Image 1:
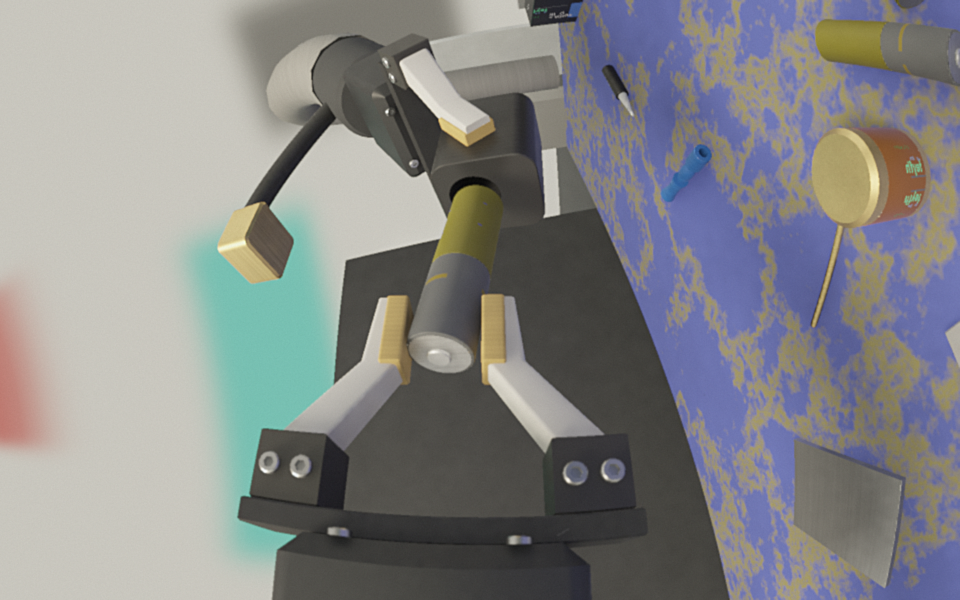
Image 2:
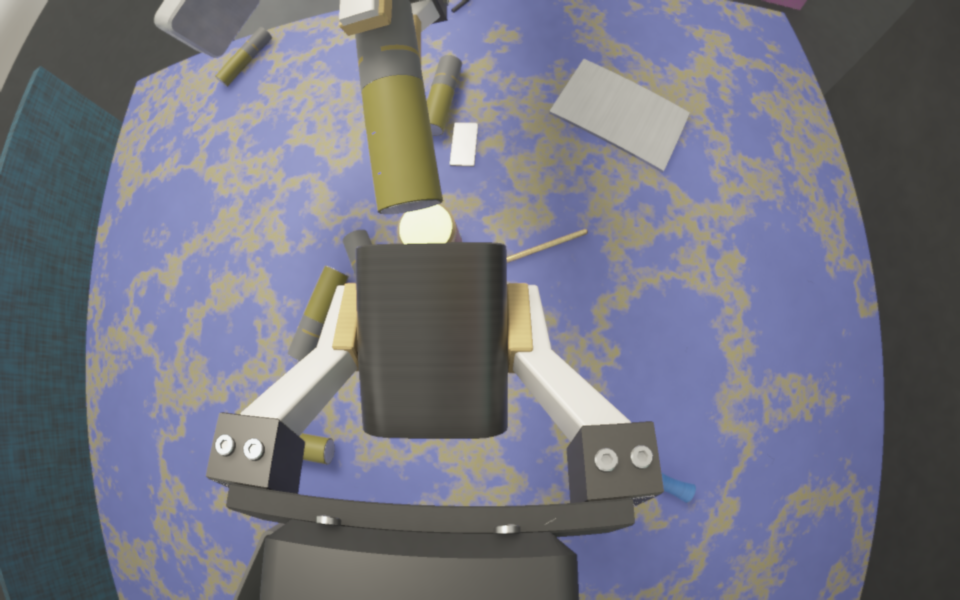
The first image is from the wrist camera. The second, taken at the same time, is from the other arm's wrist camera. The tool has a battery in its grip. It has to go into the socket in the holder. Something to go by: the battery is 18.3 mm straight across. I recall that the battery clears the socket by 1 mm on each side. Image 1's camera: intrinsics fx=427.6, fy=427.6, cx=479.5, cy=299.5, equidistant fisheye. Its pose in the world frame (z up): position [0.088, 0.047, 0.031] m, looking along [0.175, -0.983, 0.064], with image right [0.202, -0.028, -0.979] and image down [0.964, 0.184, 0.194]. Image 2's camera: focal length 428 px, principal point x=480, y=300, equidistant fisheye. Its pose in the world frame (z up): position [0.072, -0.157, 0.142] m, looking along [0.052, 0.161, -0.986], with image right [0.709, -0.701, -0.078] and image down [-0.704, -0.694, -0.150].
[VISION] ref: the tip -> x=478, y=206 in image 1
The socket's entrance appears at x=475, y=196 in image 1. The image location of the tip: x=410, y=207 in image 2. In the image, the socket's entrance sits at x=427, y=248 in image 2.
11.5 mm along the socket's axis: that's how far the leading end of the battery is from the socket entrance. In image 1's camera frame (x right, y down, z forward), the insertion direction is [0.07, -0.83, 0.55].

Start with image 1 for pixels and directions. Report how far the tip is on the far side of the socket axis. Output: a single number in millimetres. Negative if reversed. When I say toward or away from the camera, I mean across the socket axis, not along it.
-5.8
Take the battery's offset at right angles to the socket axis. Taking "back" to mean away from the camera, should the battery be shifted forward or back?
back
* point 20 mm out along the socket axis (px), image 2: x=427, y=174
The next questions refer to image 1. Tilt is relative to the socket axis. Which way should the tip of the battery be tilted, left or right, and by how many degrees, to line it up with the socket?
Left, 5.5 degrees
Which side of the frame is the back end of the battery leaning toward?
Left
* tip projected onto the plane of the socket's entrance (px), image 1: x=480, y=185
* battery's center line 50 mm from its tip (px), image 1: x=450, y=311
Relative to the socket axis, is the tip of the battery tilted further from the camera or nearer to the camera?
further
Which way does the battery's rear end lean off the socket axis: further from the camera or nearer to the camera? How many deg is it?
nearer, 7.7°
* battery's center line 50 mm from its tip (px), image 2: x=387, y=49
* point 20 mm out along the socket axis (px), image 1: x=470, y=233
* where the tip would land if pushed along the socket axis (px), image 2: x=410, y=249
